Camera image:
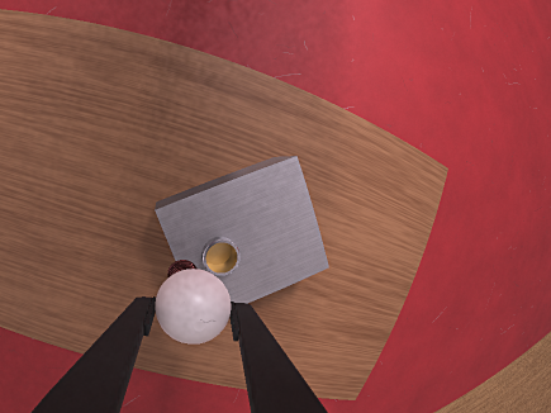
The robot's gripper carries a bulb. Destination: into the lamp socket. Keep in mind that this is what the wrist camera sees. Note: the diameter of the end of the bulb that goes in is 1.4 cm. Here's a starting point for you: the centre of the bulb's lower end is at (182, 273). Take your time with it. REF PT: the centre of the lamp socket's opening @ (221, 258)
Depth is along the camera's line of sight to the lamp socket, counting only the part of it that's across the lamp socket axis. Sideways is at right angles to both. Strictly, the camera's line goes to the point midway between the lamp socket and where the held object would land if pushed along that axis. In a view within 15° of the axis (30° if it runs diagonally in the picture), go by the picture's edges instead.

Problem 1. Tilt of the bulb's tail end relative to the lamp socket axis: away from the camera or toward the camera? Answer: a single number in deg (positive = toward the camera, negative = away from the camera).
-6

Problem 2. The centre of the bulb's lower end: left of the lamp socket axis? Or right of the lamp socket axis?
Left

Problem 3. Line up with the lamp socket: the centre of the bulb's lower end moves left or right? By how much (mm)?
Right, 19.3 mm

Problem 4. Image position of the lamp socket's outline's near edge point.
(216, 243)

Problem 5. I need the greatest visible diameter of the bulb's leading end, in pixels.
30 px

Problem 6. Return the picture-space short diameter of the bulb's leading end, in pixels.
27 px

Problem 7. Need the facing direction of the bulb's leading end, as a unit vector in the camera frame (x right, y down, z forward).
[-0.16, -0.28, 0.95]

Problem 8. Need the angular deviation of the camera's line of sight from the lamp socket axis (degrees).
19°

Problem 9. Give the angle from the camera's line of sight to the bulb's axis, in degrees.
25°

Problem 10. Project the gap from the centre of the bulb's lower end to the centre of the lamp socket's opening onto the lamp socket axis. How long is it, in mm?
7.5 mm

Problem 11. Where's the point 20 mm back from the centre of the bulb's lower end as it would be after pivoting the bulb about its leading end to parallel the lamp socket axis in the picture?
(185, 289)

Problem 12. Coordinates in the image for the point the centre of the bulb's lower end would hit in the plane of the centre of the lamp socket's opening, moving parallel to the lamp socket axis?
(181, 268)
